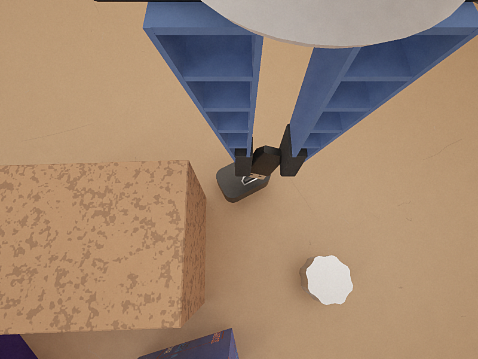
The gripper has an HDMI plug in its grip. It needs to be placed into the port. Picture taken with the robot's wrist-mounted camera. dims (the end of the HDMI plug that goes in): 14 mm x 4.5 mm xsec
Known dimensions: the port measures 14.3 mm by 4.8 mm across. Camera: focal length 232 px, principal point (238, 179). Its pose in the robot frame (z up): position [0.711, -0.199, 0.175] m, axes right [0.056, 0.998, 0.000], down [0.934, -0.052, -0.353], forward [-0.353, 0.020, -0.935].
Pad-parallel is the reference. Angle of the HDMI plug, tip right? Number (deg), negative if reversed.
-16
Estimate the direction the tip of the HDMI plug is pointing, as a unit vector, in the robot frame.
[0.06, -0.27, -0.96]
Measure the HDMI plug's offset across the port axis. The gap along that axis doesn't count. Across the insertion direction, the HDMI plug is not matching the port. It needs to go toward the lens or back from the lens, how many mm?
Back from the lens, 2.1 mm.
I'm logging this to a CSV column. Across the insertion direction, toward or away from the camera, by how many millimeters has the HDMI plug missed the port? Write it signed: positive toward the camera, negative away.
2.1
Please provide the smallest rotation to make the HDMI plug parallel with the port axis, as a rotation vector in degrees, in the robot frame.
[16, 3, 0]
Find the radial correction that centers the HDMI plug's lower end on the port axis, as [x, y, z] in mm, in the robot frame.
[-2.4, -1.0, 0.0]
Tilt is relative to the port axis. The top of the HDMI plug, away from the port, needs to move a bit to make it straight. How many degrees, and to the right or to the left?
15° to the left
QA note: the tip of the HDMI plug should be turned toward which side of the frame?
Right
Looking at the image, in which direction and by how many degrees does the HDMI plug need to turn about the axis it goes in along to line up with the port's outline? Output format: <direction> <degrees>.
counterclockwise 33
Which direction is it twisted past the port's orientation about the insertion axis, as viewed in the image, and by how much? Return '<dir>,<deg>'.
clockwise,33
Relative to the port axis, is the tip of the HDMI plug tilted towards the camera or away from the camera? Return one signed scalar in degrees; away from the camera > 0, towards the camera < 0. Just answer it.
-7
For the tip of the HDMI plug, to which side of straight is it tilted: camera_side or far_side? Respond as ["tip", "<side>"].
["tip", "camera_side"]
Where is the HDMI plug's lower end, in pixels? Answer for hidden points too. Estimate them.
(253, 175)
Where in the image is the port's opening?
(251, 177)
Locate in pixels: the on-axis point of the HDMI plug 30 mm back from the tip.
(270, 153)
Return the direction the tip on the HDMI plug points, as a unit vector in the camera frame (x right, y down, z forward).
[-0.27, 0.41, 0.87]
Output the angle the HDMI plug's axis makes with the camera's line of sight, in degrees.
32°
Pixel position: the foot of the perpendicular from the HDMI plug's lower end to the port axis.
(252, 172)
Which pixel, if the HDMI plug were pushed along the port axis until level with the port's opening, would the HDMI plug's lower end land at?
(253, 180)
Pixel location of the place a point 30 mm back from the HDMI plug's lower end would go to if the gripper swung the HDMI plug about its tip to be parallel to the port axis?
(256, 156)
